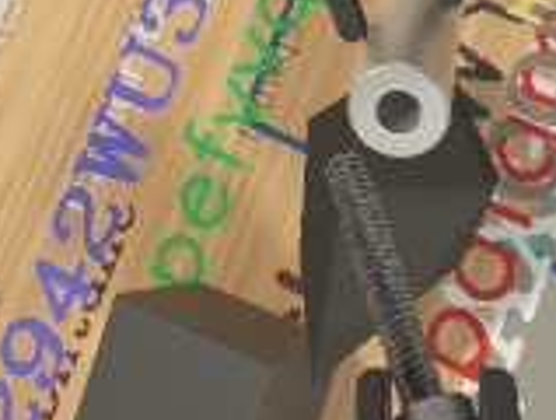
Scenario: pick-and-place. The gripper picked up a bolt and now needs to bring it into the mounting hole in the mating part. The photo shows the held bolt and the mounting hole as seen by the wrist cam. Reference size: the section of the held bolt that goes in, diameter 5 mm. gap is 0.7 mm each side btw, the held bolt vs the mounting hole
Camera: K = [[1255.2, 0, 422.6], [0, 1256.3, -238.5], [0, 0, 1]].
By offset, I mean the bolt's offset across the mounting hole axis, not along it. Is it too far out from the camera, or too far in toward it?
Too far in toward the camera, 1.1 mm.
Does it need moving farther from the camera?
Yes.
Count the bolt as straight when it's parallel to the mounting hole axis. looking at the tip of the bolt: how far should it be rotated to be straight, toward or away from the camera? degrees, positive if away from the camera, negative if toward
+20°
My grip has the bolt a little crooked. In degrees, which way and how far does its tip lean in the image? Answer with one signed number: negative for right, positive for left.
28°
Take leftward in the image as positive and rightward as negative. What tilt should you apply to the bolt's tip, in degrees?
-28°
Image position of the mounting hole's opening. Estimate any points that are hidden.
(398, 112)
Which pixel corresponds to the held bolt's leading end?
(344, 165)
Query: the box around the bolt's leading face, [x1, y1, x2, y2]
[325, 152, 363, 177]
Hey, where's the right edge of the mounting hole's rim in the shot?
(421, 117)
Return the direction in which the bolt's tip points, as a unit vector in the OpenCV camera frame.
[-0.32, -0.58, 0.75]
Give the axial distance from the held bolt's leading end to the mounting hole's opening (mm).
17.4
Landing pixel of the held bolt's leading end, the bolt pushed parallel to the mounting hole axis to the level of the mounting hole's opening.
(362, 95)
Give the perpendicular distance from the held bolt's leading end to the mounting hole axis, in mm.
5.3
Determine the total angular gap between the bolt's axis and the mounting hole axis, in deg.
34
